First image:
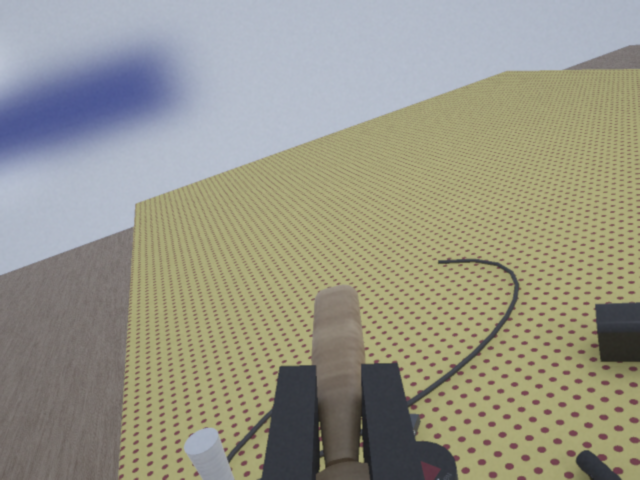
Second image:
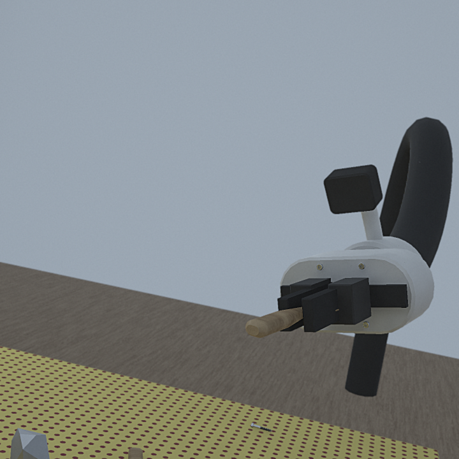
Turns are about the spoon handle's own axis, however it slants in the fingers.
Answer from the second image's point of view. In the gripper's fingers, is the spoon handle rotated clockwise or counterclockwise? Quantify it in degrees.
Clockwise, 14°

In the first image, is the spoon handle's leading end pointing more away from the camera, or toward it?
Away

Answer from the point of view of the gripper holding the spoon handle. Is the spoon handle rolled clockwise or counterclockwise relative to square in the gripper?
Counterclockwise

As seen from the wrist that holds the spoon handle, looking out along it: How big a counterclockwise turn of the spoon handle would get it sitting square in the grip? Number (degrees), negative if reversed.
-14
